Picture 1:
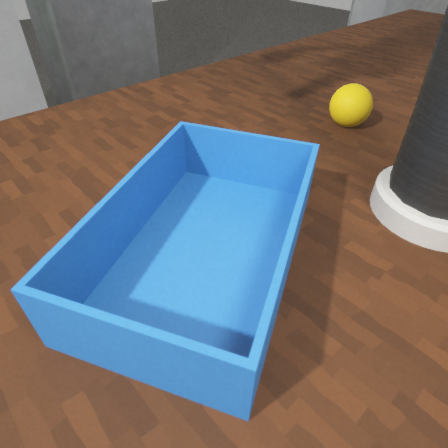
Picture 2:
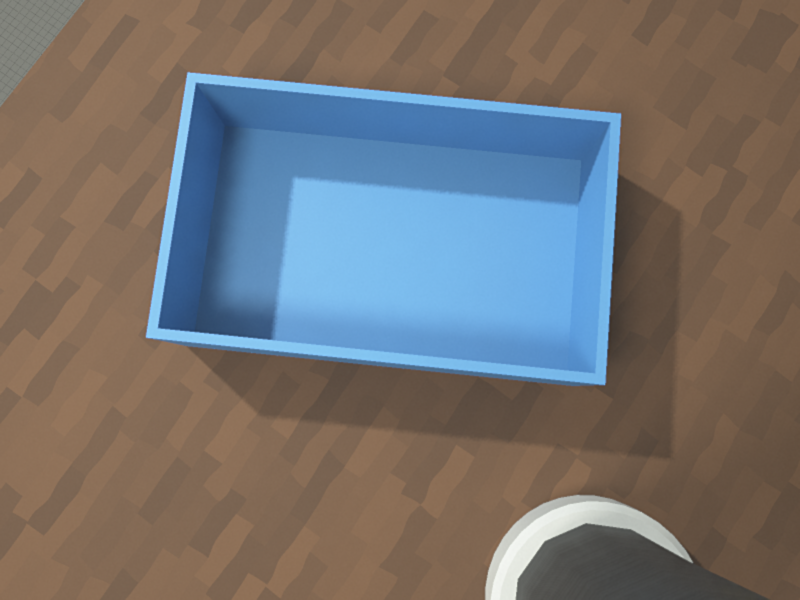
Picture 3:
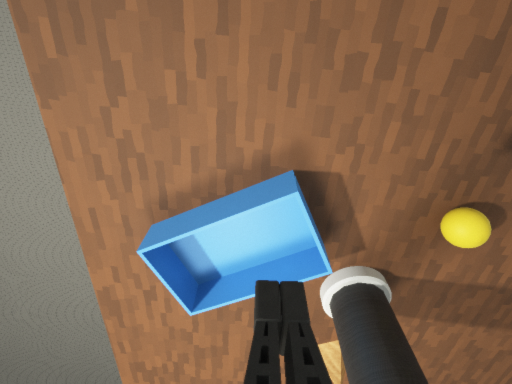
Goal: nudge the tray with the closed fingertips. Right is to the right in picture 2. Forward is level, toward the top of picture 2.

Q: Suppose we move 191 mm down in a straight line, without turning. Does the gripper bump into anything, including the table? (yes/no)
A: no
